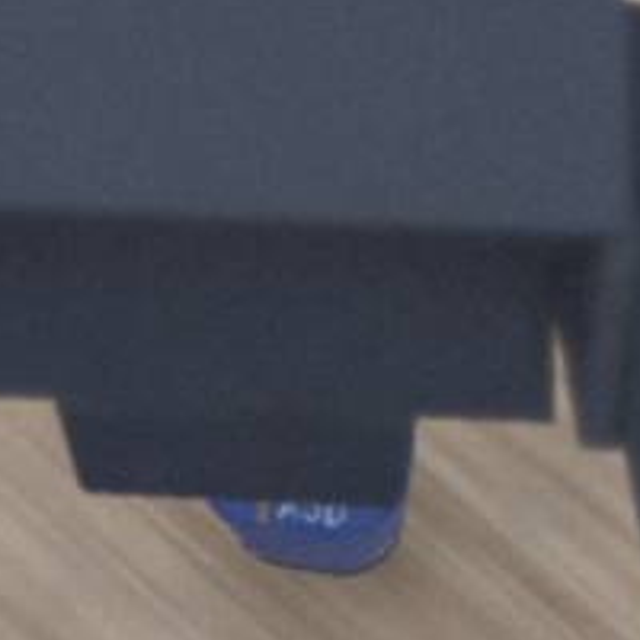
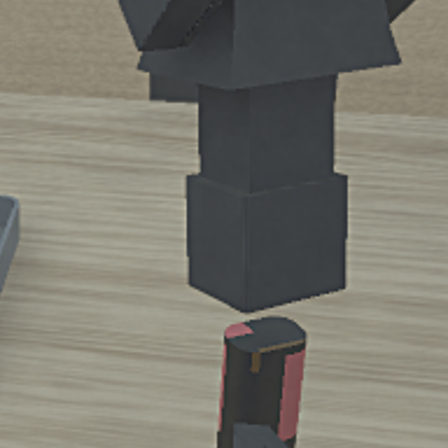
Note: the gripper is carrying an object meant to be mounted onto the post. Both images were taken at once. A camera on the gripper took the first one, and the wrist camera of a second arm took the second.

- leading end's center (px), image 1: (245, 373)
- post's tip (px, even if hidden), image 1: (282, 375)
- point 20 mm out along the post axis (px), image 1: (273, 343)
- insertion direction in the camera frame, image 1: [0.05, 0.29, 0.95]
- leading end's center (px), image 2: (265, 286)
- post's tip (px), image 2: (265, 333)
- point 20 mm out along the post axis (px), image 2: (272, 253)
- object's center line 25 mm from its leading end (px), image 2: (265, 173)
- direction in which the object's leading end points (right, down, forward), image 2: [0.06, 0.97, 0.26]
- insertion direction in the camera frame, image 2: [0.02, 0.91, 0.41]
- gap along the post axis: 13.5 mm
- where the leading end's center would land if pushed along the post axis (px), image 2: (261, 340)
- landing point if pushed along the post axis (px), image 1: (252, 393)
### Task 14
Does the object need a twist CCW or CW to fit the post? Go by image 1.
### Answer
It needs a 6° twist CW.
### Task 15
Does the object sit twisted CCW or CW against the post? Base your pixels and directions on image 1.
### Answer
It sits twisted 6° CCW.
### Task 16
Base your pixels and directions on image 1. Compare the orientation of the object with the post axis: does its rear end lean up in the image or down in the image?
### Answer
up
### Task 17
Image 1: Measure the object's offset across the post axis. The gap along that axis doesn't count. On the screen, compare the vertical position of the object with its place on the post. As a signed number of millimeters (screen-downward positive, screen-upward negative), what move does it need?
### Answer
-1.6 mm
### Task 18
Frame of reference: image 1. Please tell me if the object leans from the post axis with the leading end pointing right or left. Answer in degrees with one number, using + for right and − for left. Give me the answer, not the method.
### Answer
-2
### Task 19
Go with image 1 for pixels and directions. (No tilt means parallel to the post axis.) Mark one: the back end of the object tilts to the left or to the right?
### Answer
right
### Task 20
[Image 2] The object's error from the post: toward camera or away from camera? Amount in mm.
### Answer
Toward camera, 2.9 mm.
